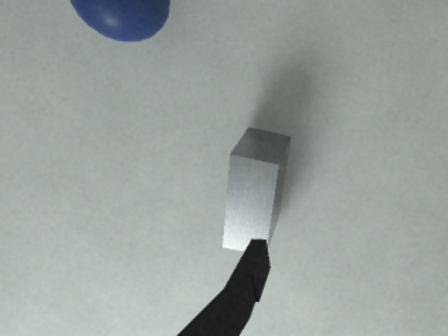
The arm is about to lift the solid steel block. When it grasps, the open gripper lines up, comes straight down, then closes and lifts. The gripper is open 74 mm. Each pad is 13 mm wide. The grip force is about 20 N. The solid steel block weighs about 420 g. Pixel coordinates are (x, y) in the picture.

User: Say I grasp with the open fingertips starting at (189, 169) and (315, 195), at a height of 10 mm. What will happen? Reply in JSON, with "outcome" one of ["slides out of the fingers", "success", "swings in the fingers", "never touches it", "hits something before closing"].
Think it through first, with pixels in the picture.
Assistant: Way in: clear.
The fingers overlap it by 26 mm from their tips.
Width at the pads: 24 mm
Once gripped, the pads press on it head-on.
Weight: about 420 g
Center of mass: (257, 191), 0 mm horizontally from the middle of where it's gripped
The pads can hold that.
Answer: {"outcome": "success"}
